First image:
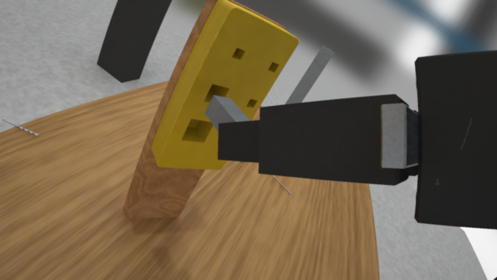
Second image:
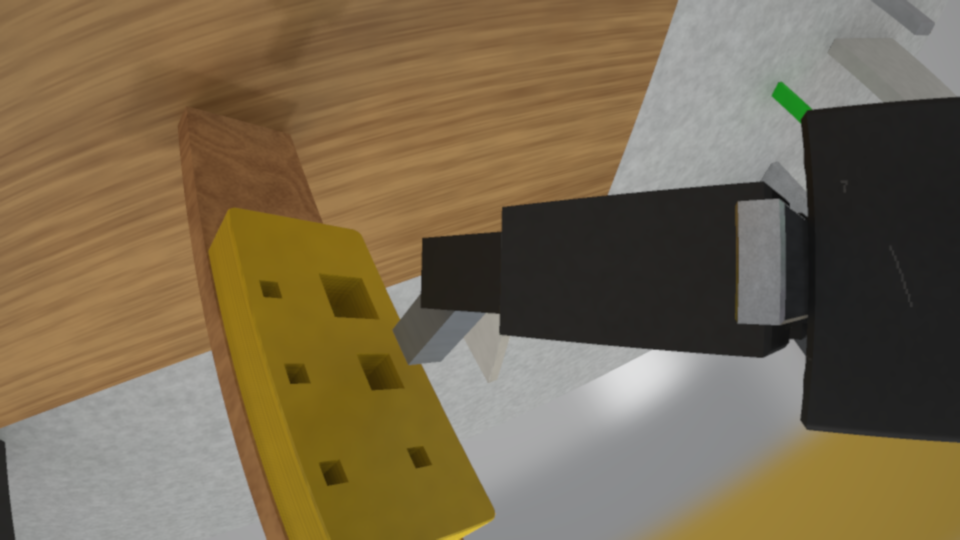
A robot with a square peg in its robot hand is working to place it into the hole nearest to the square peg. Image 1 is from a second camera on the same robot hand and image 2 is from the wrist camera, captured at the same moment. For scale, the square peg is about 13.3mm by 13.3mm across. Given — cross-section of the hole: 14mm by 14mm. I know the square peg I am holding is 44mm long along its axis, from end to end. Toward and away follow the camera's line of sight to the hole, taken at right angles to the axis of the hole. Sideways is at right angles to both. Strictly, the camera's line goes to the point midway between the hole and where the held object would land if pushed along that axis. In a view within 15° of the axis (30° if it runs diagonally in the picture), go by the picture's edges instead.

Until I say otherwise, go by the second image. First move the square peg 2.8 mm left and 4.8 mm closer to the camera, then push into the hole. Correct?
Not yet. Swing the square peg's back end 3 degrees right and 5 degrees farther from the camera, pivoting on its tip. Then make that move, and push it straight in.
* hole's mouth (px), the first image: (216, 95)
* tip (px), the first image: (217, 105)
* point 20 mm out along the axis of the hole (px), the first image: (228, 112)
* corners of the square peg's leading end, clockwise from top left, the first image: (213, 95), (230, 98), (221, 115), (204, 113)
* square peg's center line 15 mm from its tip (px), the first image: (229, 120)
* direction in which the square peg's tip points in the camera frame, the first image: [-0.52, -0.65, 0.55]
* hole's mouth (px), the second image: (380, 371)
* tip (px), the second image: (416, 346)
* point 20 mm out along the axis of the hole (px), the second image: (414, 335)
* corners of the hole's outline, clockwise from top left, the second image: (356, 353), (389, 353), (404, 388), (371, 390)
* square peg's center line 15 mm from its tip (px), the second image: (440, 317)
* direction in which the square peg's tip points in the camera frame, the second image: [-0.55, 0.65, 0.53]
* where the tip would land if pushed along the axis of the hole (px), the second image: (393, 370)
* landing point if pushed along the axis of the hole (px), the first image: (209, 93)

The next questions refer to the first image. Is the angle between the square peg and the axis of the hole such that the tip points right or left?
left
